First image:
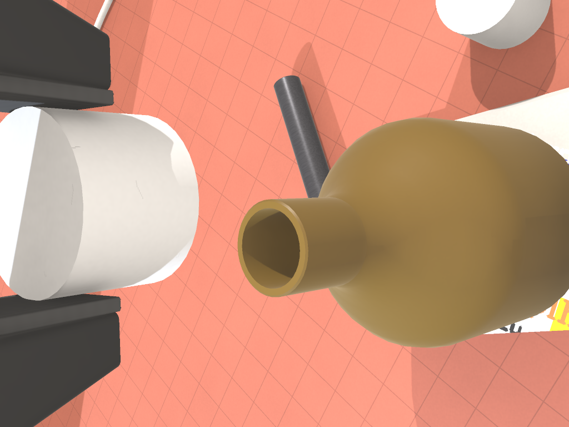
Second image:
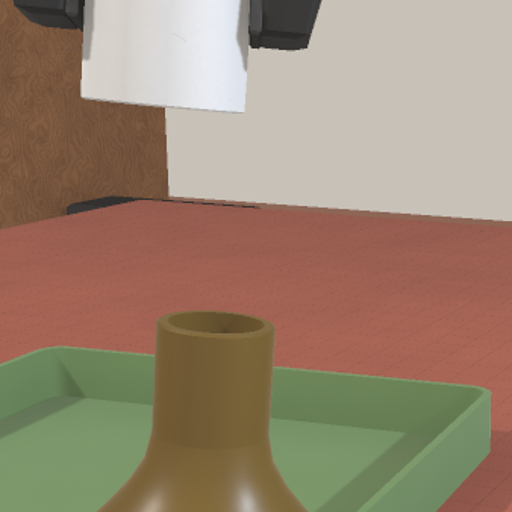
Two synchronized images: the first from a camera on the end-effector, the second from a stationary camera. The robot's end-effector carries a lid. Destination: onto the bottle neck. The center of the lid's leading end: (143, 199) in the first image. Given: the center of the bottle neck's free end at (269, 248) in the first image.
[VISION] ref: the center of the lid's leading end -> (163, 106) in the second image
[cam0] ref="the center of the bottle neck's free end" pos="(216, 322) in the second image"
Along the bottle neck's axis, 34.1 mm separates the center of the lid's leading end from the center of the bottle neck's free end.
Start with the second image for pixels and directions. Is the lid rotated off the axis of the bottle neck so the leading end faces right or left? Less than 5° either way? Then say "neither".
neither

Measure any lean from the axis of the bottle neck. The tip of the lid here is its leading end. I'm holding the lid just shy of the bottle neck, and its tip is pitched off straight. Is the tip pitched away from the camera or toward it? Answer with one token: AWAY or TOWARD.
TOWARD

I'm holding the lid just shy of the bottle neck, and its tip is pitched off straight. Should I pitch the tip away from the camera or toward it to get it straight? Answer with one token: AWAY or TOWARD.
AWAY
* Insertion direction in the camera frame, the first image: [0.68, -0.04, 0.73]
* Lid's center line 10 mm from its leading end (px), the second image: (167, 43)
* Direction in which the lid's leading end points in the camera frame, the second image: [-0.10, 0.98, 0.18]
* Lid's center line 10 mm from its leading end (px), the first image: (87, 201)
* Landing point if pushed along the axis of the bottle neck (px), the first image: (291, 195)
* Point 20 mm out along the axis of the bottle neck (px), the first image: (190, 257)

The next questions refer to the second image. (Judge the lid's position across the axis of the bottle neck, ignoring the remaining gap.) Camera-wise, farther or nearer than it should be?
Farther

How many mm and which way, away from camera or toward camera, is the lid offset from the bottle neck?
6.8 mm away from the camera.
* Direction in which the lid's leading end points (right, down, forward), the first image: [0.65, -0.05, 0.76]
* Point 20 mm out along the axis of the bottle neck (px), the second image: (222, 202)
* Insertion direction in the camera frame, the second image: [-0.10, 0.97, 0.23]
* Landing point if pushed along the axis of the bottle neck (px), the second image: (155, 310)
